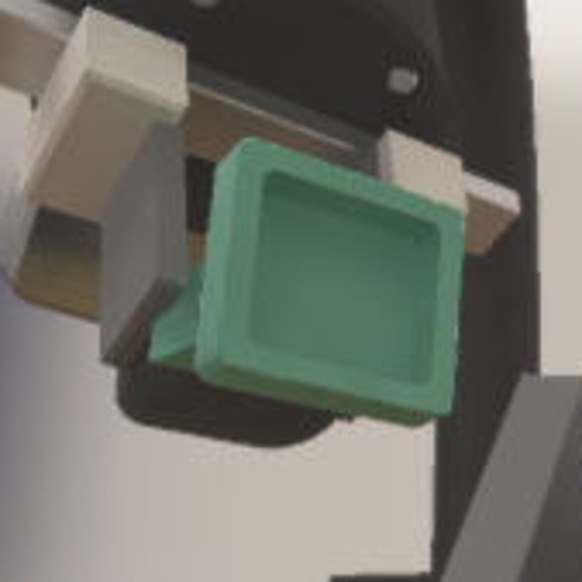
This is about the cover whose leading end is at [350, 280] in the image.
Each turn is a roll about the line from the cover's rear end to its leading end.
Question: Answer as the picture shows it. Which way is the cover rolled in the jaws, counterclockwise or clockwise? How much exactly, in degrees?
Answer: 0°
